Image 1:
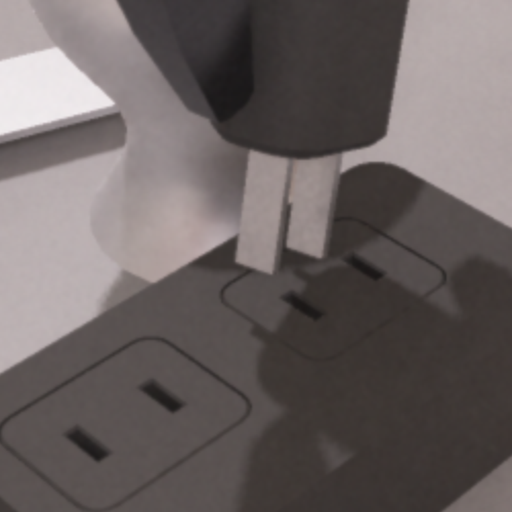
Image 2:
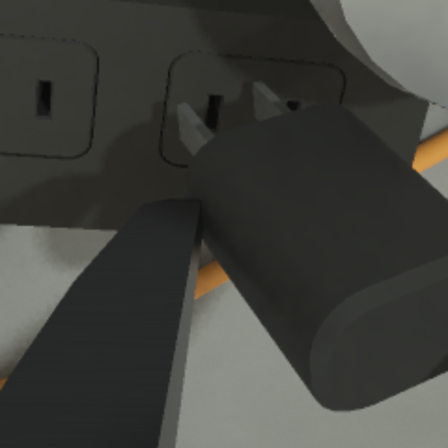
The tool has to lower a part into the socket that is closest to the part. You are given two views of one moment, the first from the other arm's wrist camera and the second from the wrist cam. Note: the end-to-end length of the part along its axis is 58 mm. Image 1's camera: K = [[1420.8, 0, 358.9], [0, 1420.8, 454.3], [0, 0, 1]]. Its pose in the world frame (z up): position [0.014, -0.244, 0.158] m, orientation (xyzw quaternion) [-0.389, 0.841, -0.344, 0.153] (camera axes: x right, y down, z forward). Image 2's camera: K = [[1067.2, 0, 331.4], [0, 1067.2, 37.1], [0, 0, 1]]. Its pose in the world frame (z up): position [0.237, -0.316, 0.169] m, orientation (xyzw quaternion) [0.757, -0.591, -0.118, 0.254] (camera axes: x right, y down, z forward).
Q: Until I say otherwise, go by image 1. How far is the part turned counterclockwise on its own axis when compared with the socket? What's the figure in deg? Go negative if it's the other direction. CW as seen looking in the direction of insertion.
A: +11
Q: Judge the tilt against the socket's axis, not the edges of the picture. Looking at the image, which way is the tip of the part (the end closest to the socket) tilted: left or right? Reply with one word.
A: left
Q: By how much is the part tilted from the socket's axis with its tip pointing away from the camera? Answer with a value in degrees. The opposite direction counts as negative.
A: -20
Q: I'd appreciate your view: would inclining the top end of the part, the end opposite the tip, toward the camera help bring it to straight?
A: Yes
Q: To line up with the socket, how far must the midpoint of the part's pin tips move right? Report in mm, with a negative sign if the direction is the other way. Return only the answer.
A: +7
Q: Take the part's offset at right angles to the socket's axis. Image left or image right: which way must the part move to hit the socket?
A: Image right
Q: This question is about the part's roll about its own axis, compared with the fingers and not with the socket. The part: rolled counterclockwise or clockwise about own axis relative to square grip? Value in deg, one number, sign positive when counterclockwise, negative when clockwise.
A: +2
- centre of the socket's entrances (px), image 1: (334, 285)
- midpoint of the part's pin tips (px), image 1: (282, 261)
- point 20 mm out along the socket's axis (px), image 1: (333, 170)
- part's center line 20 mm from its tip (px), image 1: (301, 123)
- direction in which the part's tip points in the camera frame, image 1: [-0.16, 0.90, 0.42]
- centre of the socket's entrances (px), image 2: (251, 116)
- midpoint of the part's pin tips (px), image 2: (220, 108)
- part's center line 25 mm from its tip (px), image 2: (293, 190)
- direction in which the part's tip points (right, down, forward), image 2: [-0.48, -0.40, 0.78]
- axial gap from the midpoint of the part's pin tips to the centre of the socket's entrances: 5 mm
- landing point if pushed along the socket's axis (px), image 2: (219, 90)
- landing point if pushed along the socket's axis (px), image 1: (283, 289)
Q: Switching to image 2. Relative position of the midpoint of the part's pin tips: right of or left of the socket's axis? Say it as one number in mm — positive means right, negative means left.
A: -5
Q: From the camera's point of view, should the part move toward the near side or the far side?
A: Toward the far side.
